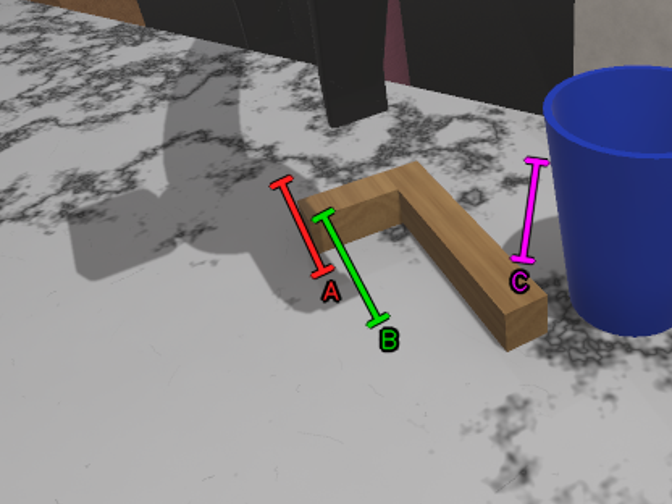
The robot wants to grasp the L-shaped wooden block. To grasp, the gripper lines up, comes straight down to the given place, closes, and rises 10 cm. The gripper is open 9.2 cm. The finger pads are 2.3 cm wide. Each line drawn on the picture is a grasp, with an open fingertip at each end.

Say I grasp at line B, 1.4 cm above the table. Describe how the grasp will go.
A finger hits the L-shaped wooden block on the way in.
